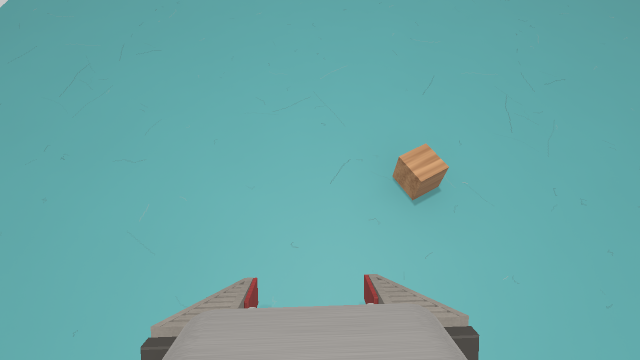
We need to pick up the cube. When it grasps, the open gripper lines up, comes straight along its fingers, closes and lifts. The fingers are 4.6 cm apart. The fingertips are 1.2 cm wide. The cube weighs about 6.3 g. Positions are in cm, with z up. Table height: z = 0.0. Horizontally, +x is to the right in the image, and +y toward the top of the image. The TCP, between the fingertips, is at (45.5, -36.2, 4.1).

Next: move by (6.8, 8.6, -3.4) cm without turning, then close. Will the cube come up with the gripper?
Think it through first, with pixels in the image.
Open fingertips: (381, 173) and (451, 172)
Their height above the table: 0.8 cm
Way in: clear.
The fingers overlap it by 2.1 cm from their tips.
Width at the pads: 2.8 cm
Once gripped, the pads press on it head-on.
Weight: about 6.3 g
Center of mass: (419, 171)
The pads can hold that.
Answer: Yes.
